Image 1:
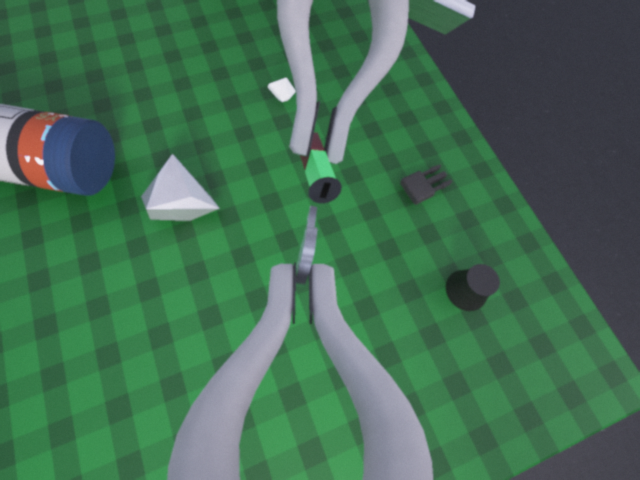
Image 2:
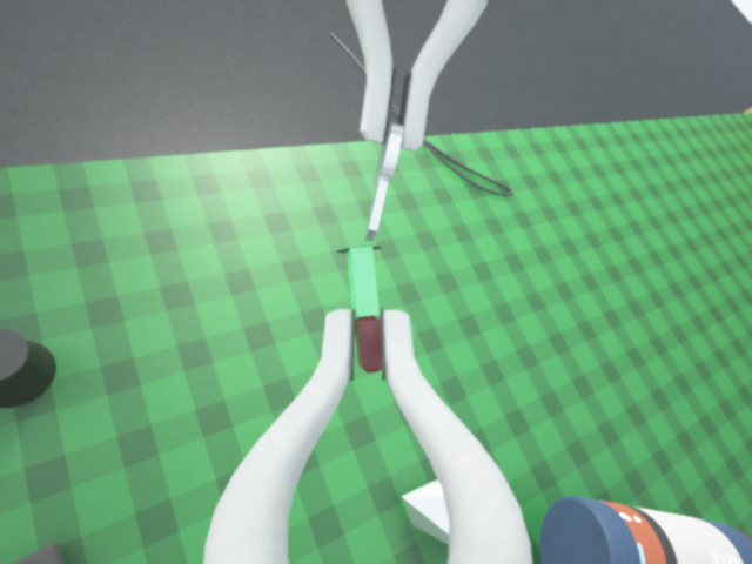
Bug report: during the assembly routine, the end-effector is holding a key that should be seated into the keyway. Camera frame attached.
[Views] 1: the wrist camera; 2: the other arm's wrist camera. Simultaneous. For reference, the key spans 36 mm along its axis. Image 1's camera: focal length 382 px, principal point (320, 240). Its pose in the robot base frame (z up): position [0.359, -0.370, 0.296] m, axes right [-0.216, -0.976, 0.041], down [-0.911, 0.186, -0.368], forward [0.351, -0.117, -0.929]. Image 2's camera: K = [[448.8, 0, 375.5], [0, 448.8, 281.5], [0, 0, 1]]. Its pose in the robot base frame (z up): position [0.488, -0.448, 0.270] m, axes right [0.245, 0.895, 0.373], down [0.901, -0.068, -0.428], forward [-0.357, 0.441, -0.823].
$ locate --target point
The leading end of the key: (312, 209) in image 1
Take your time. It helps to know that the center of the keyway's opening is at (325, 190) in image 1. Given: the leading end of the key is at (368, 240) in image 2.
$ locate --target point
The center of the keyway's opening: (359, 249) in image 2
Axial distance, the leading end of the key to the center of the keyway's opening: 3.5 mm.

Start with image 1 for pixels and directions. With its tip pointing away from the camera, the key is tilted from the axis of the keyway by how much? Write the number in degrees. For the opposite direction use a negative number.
11
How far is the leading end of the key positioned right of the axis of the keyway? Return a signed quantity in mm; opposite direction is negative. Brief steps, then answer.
Tip at (312, 209), keyway at (325, 190)
Gap along the axis ≈ 3.5 mm
Pushed straight in, it lands at (310, 203)
Its miss has a component of 17.8 px left
Scale that way ≈ 2.47 px/mm
Offset = 17.8 / 2.47 = 7.2 mm
=> -7.2
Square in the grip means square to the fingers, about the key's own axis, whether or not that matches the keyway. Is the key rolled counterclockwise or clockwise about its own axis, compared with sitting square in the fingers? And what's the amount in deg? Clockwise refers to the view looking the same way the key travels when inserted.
clockwise, 11°
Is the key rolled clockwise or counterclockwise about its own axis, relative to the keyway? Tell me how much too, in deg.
counterclockwise, 1°
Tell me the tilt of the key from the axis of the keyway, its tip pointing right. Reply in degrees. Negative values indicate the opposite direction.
14
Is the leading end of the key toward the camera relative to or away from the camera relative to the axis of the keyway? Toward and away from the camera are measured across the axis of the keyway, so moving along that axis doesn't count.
away
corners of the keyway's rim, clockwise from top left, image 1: (324, 182), (331, 182), (325, 198), (319, 197)
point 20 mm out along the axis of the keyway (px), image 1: (337, 225)
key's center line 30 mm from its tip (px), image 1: (304, 261)
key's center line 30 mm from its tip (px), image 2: (389, 149)
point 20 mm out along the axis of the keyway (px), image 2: (352, 183)
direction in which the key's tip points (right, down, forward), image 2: [-0.22, 0.97, -0.05]
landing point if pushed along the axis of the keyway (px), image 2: (370, 251)
